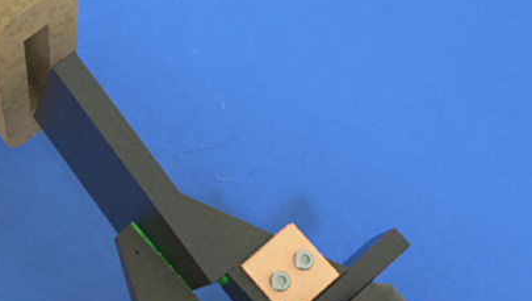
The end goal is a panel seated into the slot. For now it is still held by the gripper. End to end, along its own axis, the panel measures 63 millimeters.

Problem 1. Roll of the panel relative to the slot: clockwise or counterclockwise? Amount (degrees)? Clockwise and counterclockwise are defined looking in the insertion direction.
3° clockwise

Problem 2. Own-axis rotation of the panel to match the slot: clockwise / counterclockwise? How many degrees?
3° counterclockwise

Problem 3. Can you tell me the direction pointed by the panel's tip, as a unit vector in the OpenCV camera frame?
[-0.58, -0.80, 0.15]

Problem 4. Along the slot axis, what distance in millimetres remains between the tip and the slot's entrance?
5.8 mm

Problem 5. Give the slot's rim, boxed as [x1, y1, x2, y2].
[23, 22, 51, 111]

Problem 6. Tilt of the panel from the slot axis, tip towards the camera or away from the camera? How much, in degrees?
9° towards

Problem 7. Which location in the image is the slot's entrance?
(38, 70)

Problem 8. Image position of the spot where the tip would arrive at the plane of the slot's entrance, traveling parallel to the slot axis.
(38, 71)

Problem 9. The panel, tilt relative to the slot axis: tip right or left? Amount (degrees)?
6° right

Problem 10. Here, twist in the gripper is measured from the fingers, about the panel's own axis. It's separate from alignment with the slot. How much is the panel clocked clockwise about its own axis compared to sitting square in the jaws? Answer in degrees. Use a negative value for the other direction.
3

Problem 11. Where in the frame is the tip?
(51, 86)

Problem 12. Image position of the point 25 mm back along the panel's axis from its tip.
(108, 163)
